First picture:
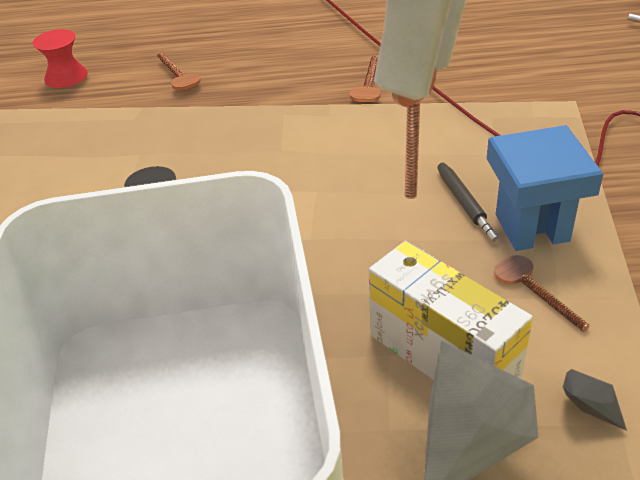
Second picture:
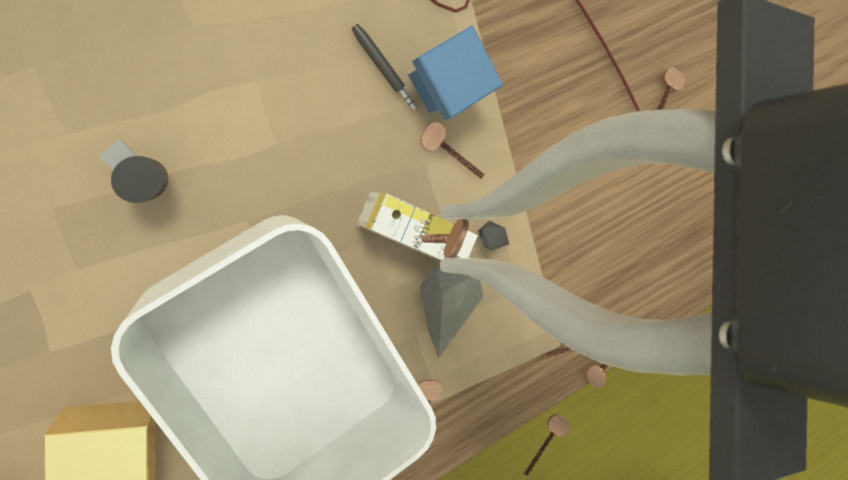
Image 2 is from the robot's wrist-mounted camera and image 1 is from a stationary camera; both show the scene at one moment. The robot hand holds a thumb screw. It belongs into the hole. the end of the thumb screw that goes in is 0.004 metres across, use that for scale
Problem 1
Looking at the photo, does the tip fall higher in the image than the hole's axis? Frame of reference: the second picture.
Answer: no
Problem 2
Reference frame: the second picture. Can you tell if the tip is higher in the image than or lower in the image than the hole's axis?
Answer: lower
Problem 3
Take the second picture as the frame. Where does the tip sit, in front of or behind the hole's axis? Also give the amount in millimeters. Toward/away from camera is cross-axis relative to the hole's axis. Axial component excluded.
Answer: 4.4 mm behind
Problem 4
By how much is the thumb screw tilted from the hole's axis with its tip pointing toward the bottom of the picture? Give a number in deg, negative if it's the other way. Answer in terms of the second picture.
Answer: 5
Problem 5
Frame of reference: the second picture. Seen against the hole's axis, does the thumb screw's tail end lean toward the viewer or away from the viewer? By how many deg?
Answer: 2° toward
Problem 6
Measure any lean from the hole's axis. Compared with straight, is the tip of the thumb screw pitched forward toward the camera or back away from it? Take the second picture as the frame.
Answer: The tip is pitched back away from the camera.
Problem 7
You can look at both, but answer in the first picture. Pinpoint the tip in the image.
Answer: (410, 196)
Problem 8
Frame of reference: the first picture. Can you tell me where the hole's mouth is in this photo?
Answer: (409, 261)
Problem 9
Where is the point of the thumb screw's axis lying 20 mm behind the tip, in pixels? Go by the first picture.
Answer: (412, 140)
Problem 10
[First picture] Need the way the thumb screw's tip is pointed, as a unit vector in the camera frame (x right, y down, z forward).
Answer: [0.05, 0.80, 0.60]
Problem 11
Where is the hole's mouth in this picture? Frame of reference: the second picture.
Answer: (396, 214)
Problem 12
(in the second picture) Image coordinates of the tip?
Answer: (424, 238)
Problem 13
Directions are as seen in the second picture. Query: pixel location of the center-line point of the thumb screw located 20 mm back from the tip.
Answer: (439, 238)
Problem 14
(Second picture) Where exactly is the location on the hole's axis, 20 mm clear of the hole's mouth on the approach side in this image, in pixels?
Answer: (408, 216)
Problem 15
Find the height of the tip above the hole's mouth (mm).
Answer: 37.4
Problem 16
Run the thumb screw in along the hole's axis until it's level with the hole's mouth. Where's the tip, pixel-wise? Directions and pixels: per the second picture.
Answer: (400, 231)
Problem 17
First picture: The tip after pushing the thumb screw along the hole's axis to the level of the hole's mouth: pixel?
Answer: (409, 279)
